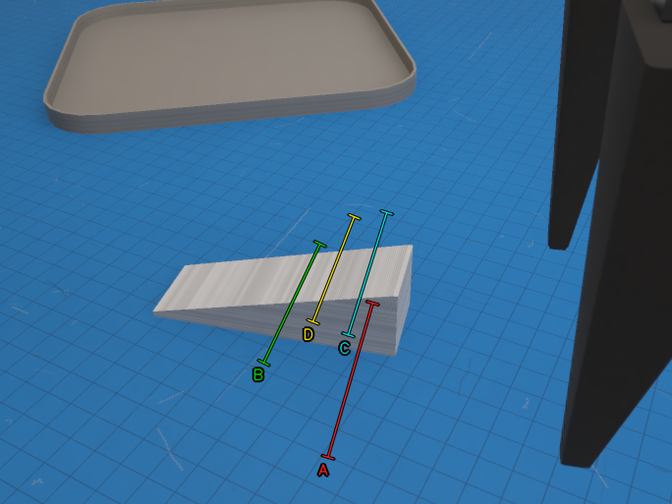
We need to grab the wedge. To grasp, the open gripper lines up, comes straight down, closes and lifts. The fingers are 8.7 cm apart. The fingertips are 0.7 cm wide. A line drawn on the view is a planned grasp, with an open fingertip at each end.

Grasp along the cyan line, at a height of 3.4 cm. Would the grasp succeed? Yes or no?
No
